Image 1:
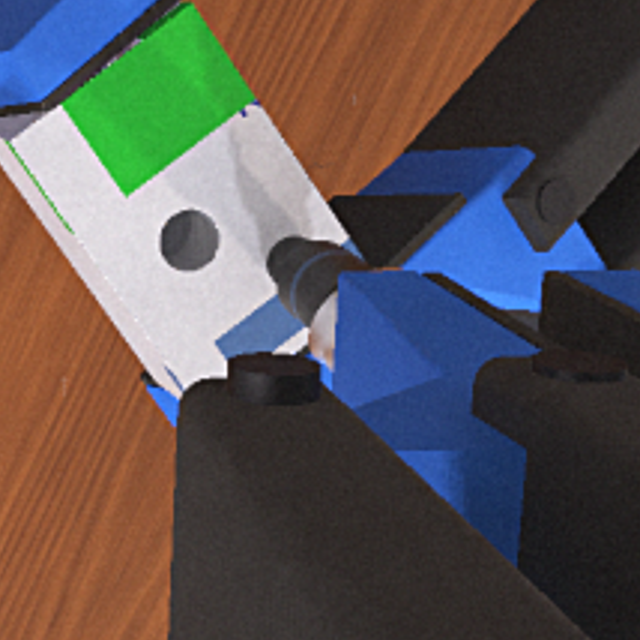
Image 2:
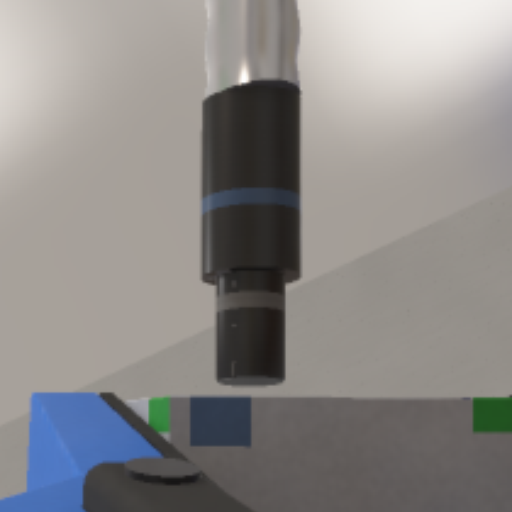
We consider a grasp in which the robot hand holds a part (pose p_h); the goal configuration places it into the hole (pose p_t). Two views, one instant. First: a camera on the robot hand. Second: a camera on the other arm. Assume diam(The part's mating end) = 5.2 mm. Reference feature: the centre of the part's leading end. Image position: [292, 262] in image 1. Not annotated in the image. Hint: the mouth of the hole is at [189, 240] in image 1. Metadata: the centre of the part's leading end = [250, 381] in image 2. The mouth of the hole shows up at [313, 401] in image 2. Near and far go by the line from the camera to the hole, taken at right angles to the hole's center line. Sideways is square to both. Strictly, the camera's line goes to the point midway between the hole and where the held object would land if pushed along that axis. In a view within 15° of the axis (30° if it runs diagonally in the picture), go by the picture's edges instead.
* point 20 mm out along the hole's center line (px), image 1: [267, 278]
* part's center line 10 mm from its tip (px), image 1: [322, 285]
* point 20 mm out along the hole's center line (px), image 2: [313, 157]
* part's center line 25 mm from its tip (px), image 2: [251, 71]
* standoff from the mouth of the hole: 1.3 mm
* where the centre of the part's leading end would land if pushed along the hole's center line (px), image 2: [250, 398]
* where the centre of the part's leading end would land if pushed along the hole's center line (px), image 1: [287, 259]

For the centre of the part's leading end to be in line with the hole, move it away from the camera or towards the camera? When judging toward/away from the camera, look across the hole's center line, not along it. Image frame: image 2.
away

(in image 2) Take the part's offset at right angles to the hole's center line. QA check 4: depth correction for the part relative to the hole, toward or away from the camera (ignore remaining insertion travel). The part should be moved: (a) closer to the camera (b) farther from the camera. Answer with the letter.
b

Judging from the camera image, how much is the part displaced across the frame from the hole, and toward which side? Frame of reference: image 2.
4.8 mm toward the left

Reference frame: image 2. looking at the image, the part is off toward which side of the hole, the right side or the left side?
the left side

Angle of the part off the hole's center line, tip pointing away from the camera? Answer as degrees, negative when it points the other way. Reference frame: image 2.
-6.9

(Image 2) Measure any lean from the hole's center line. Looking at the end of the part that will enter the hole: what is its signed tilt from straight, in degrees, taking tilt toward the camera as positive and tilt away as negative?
6.9°
